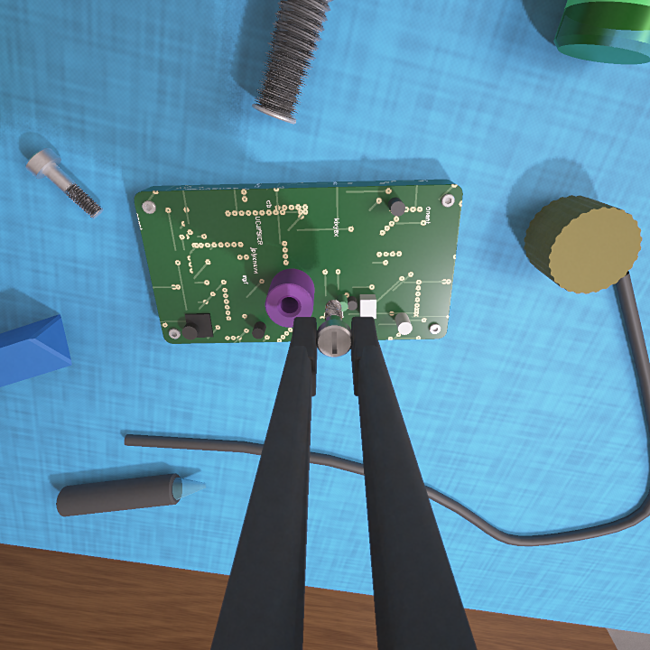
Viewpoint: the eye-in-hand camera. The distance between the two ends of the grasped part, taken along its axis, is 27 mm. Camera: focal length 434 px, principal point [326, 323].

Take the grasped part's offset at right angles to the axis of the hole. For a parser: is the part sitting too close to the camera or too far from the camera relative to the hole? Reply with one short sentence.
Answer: It is too close to the camera.

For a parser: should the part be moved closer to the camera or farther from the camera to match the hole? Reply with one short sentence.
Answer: It should be moved farther from the camera.

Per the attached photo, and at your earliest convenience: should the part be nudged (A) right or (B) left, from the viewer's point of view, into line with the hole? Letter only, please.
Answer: B

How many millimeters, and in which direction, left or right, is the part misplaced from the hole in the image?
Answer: 16 mm, right

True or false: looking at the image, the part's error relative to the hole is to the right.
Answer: True
